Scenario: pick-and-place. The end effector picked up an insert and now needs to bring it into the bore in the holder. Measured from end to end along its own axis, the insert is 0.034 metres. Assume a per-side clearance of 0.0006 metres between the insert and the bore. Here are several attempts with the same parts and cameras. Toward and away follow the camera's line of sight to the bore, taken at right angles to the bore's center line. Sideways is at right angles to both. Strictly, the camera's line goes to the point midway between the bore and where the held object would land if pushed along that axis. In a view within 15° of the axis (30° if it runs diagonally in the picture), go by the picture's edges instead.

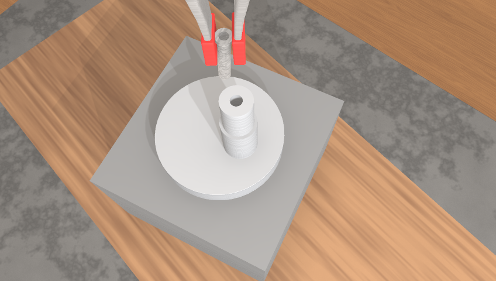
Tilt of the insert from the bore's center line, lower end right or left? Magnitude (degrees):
3 degrees left
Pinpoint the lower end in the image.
(224, 74)
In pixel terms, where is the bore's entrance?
(236, 100)
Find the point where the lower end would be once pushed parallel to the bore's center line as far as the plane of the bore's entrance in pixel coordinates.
(227, 98)
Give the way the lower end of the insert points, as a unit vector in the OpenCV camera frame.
[-0.04, 0.35, 0.93]

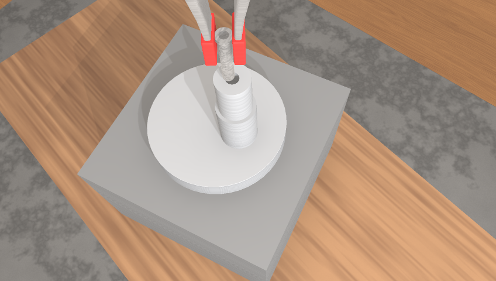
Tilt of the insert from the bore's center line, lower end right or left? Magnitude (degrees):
1 degree left
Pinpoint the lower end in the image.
(228, 75)
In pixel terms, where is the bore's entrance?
(232, 78)
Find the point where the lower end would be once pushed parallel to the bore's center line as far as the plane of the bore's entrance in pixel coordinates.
(228, 78)
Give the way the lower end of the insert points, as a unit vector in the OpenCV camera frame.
[0.02, 0.39, 0.92]

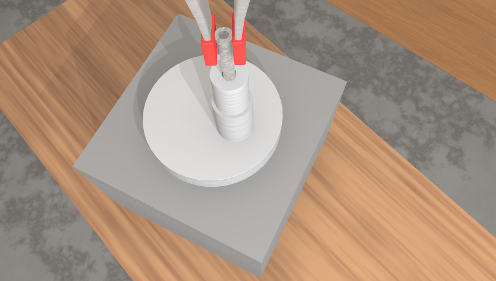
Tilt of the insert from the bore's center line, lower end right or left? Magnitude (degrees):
1 degree right
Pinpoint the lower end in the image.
(229, 75)
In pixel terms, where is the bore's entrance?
(229, 73)
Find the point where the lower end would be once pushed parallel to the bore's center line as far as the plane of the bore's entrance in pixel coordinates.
(229, 76)
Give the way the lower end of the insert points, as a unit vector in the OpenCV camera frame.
[0.04, 0.39, 0.92]

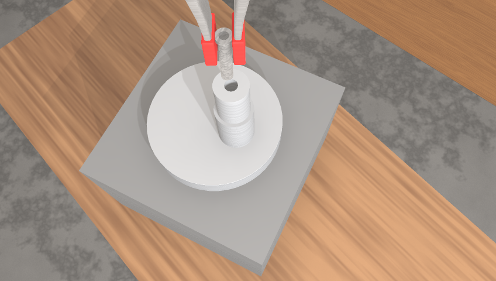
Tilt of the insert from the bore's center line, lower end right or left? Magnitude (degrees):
1 degree left
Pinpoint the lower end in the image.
(227, 75)
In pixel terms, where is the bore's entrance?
(231, 85)
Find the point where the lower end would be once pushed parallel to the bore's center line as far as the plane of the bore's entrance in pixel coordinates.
(228, 84)
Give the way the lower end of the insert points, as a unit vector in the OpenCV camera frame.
[0.00, 0.37, 0.93]

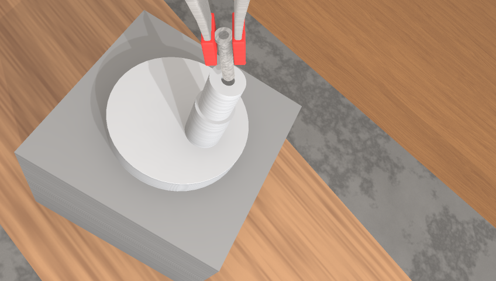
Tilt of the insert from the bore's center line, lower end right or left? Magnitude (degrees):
16 degrees right
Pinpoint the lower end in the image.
(228, 75)
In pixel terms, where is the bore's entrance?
(228, 79)
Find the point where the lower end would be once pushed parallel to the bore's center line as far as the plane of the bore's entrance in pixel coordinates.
(226, 80)
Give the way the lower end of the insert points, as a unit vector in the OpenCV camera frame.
[0.02, 0.39, 0.92]

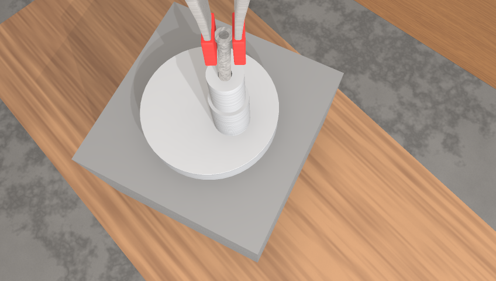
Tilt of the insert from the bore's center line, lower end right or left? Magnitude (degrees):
4 degrees left
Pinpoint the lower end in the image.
(224, 76)
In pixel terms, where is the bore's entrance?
(224, 73)
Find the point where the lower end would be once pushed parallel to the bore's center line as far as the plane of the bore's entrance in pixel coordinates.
(225, 77)
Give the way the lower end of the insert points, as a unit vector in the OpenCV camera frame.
[-0.03, 0.40, 0.92]

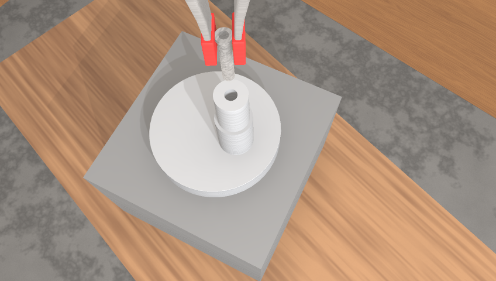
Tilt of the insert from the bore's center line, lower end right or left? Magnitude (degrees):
0 degrees
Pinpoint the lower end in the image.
(228, 75)
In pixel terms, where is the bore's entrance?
(230, 94)
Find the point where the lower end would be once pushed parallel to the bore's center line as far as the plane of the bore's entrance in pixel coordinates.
(230, 94)
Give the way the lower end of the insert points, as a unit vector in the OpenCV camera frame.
[0.02, 0.39, 0.92]
